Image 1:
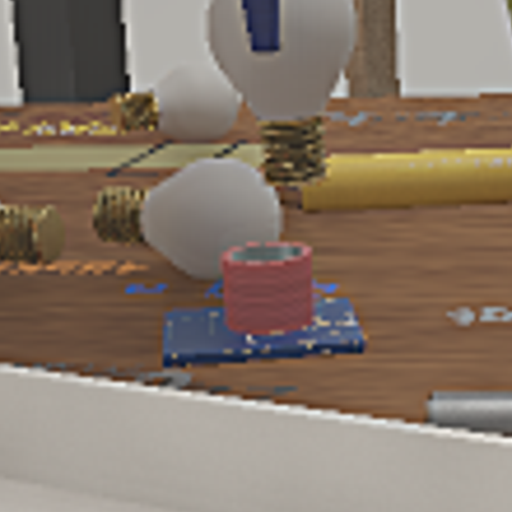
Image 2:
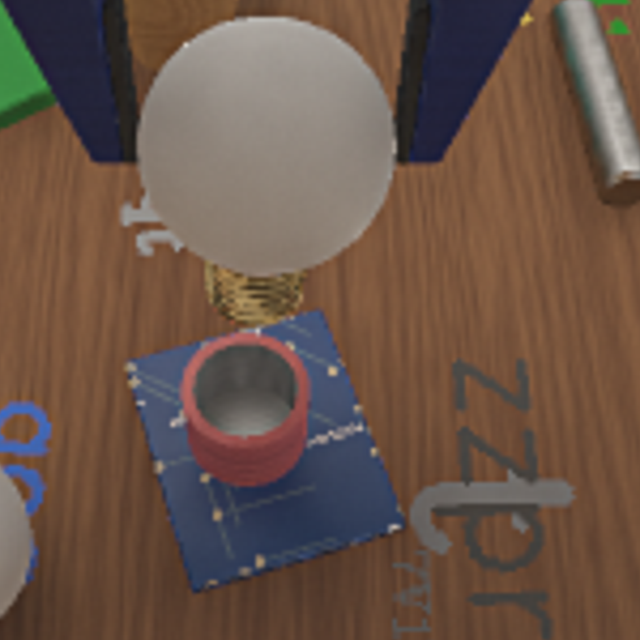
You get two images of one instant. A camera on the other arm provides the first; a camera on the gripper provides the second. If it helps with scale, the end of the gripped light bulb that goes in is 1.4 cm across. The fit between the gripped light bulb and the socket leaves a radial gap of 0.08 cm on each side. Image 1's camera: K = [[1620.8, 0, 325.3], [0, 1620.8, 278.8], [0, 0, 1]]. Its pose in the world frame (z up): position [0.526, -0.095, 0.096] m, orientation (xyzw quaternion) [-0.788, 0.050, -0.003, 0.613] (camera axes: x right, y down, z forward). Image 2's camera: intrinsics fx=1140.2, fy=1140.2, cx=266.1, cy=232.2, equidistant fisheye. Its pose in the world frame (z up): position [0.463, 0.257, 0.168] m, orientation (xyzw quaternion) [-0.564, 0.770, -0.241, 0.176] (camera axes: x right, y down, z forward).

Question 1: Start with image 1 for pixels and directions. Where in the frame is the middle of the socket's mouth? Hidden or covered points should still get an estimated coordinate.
(266, 253)
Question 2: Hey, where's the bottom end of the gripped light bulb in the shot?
(295, 180)
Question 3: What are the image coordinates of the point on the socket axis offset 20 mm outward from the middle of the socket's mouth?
(259, 159)
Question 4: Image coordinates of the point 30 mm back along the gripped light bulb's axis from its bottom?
(282, 35)
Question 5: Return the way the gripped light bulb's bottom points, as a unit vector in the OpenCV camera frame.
[0.08, 0.95, 0.30]
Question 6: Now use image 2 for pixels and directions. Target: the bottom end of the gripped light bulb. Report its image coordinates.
(254, 286)
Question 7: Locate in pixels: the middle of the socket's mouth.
(245, 388)
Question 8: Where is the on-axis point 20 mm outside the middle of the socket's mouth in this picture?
(243, 320)
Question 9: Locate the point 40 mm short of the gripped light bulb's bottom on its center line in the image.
(270, 99)
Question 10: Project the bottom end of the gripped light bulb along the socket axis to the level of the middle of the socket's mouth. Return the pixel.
(255, 342)
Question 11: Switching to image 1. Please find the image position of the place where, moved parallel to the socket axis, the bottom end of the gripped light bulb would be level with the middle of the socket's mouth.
(300, 254)
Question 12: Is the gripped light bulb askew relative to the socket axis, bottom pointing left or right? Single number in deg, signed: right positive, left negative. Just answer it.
+2
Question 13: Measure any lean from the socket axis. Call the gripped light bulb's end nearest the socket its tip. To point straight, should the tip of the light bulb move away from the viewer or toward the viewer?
toward
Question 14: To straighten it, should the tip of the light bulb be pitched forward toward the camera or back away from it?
The tip should be pitched forward toward the camera.
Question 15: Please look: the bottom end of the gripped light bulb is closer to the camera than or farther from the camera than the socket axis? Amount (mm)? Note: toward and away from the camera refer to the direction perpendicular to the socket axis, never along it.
closer, 3.4 mm
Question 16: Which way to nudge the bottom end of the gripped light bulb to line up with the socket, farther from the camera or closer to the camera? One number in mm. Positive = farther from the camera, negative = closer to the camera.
+3.4
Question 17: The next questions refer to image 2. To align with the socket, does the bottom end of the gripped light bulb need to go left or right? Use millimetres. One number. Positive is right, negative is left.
-1.6
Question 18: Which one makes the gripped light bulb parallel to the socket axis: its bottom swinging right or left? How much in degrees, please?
right, 3°
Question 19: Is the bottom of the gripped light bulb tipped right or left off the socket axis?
left
